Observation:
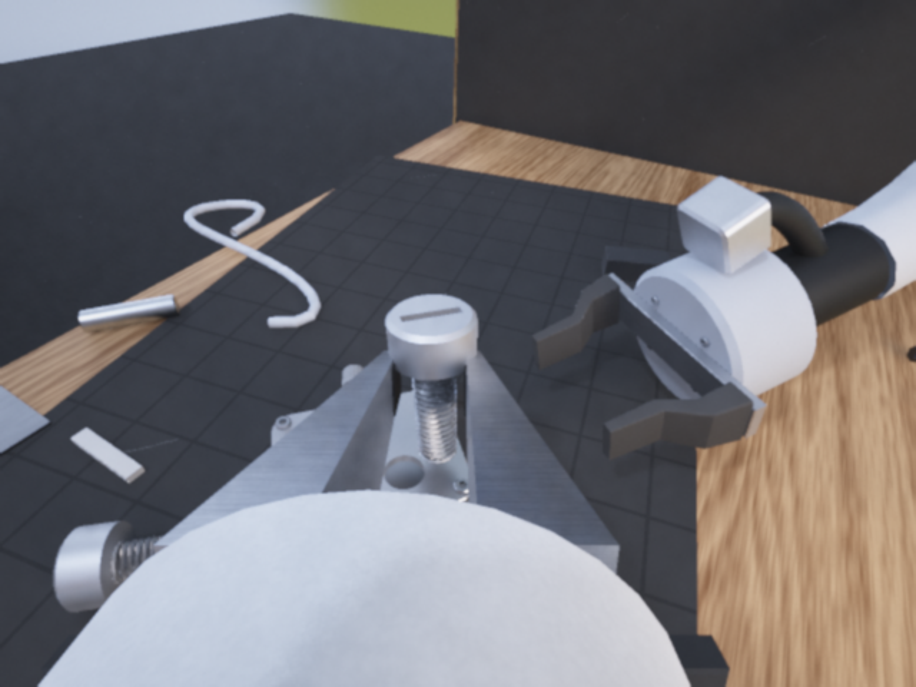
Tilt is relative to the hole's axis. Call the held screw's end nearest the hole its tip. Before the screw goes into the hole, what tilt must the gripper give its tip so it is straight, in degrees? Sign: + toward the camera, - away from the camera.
-7.1°

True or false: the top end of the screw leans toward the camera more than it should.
False

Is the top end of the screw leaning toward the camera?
No

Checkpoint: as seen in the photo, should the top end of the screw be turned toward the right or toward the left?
right

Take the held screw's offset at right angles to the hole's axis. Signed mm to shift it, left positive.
13.6 mm

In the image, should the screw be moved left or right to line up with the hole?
Left

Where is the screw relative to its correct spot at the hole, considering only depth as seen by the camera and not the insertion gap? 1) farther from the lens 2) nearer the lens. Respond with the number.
1
